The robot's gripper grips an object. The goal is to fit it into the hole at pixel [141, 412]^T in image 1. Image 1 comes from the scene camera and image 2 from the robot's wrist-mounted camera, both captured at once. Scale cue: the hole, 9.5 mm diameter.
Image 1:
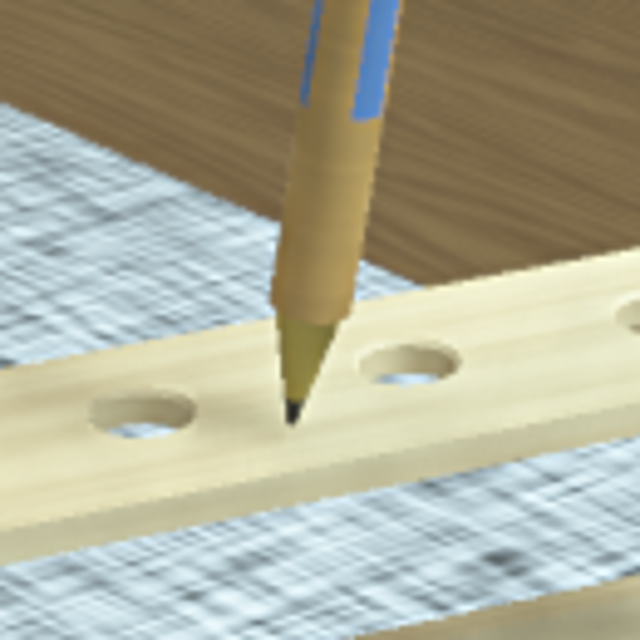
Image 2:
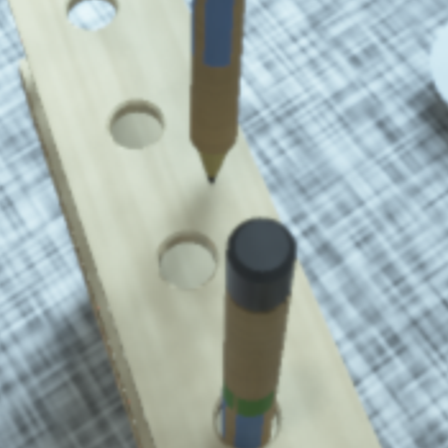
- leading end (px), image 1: (291, 425)
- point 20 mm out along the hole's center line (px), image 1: (137, 222)
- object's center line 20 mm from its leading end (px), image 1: (320, 237)
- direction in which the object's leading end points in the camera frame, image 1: [-0.18, 0.91, 0.37]
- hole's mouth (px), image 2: (187, 259)
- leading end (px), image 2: (211, 182)
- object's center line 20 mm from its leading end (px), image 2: (214, 107)
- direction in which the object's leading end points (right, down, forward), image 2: [-0.04, 0.70, 0.72]
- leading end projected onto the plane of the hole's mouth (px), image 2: (211, 183)
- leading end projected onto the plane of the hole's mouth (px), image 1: (291, 427)
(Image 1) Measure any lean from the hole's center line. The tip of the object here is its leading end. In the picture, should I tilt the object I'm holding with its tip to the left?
No
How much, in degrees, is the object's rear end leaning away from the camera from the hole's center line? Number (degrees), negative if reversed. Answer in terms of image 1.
-1.1
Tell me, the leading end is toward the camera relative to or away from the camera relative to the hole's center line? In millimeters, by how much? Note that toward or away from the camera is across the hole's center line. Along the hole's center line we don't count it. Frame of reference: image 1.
3.9 mm toward
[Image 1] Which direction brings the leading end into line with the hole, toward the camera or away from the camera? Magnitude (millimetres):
3.9 mm away
